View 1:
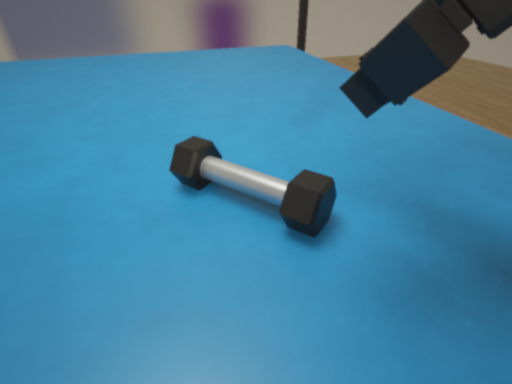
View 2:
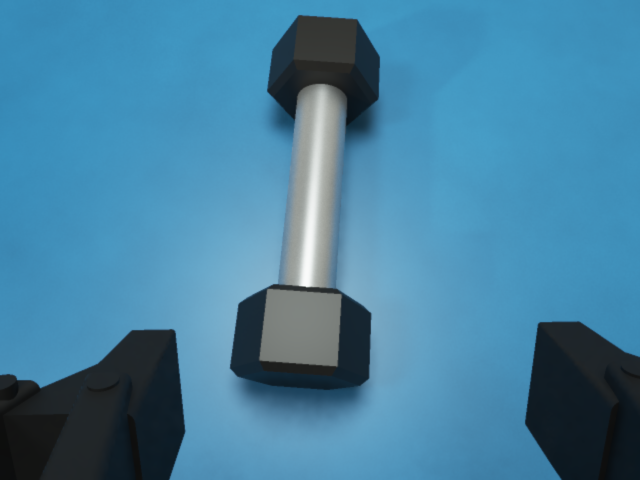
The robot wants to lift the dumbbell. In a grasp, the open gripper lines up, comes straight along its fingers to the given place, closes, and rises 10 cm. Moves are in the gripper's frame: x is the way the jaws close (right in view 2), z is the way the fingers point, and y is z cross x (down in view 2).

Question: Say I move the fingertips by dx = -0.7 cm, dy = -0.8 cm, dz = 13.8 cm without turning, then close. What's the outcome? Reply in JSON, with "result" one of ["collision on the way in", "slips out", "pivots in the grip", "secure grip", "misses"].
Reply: {"result": "secure grip"}

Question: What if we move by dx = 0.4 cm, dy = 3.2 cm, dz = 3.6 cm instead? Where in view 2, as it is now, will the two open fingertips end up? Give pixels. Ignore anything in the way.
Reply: [234, 409] and [481, 403]

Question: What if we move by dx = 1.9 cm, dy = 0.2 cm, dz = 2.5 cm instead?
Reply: [281, 330] and [562, 324]
